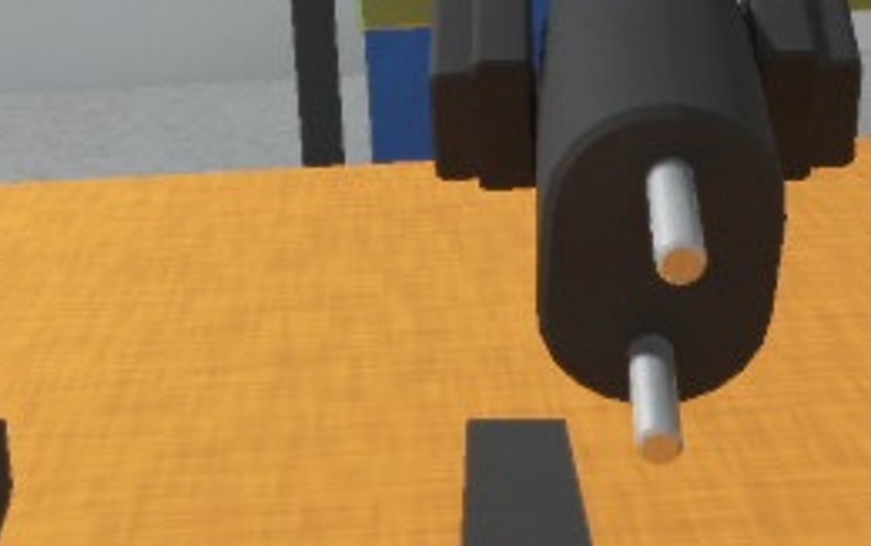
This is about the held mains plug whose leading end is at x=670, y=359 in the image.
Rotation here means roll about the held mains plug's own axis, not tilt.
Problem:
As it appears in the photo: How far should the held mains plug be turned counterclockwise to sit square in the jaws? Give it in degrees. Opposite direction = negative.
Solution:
6

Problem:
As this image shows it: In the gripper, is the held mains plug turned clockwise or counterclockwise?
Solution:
clockwise
